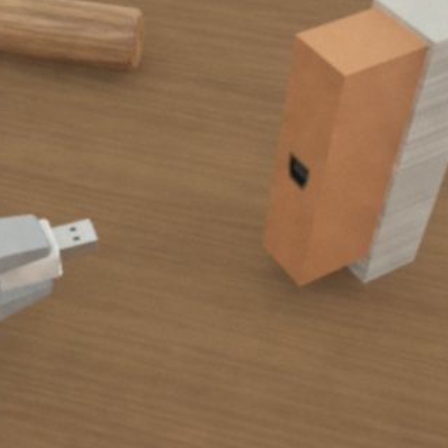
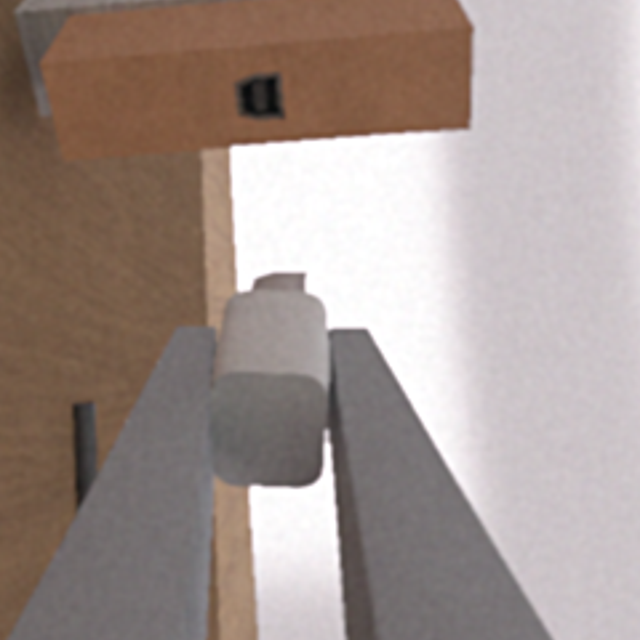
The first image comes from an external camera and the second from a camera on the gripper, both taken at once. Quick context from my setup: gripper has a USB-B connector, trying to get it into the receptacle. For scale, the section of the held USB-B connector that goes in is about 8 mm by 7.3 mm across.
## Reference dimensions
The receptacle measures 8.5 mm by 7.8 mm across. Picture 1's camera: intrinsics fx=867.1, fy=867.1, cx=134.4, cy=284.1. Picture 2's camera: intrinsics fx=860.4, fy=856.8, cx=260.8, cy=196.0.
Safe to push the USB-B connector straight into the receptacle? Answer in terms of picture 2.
No. Swing the USB-B connector's rear end 2° to the right and 10° away from the viewer, pivoting on its leading end. Roll it 6° anticlockwise, as seen from its rear end. Move the USB-B connector 4.1 mm to the left and 2.7 mm away from the viewer. Then push it straight in.
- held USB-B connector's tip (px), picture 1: (94, 236)
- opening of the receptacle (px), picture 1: (298, 172)
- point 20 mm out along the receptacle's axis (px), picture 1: (245, 193)
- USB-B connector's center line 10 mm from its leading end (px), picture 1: (60, 245)
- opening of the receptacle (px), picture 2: (259, 97)
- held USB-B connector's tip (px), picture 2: (279, 296)
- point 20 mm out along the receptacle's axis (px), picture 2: (257, 141)
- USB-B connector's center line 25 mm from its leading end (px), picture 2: (270, 404)
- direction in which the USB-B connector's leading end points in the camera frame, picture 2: [0.06, -0.36, 0.93]
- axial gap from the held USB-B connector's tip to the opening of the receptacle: 71.2 mm
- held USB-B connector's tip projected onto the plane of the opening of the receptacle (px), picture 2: (279, 85)
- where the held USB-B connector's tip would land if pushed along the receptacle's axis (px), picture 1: (295, 157)
